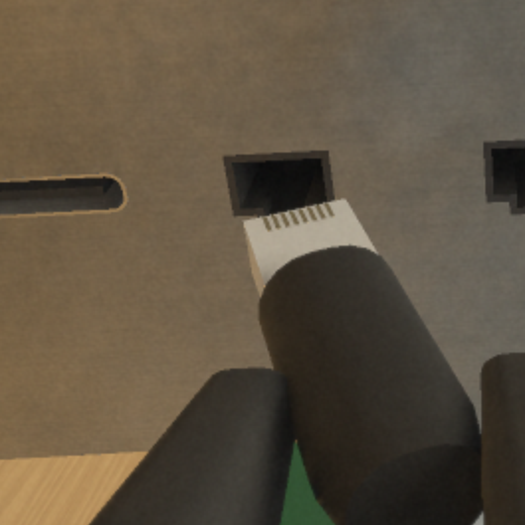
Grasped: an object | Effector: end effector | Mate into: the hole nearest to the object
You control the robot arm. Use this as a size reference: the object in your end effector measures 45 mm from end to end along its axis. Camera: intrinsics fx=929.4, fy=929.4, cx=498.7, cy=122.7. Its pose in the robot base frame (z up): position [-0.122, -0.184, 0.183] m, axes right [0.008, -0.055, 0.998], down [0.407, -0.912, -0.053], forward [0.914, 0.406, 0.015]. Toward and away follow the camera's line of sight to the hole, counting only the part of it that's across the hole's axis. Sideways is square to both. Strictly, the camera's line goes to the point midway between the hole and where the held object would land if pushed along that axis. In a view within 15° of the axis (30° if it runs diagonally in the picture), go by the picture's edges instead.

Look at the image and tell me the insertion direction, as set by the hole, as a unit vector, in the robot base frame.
[0.67, 0.74, 0.00]
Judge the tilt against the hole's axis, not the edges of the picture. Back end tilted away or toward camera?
toward
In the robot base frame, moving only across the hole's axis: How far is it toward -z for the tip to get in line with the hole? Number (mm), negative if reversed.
+7
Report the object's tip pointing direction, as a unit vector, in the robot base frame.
[0.65, 0.68, -0.35]
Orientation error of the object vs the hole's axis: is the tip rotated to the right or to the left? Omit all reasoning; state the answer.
left
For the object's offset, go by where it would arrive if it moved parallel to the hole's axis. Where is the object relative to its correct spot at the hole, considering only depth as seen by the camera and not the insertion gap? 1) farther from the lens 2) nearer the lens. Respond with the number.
2
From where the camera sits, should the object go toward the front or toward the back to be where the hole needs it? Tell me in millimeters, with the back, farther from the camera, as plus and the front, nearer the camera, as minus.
+8 mm
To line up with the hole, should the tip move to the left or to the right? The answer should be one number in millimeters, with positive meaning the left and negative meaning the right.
+4
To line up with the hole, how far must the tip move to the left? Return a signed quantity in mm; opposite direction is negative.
+4
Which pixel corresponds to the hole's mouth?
(280,183)
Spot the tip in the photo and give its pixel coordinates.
(298,234)
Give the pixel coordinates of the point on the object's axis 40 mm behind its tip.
(400,460)
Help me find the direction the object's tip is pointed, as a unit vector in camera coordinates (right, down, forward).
[-0.38, -0.34, 0.86]
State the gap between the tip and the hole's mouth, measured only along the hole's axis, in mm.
24 mm
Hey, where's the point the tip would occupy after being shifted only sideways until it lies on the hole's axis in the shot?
(244,277)
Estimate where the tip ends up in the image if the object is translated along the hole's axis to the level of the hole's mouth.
(326,146)
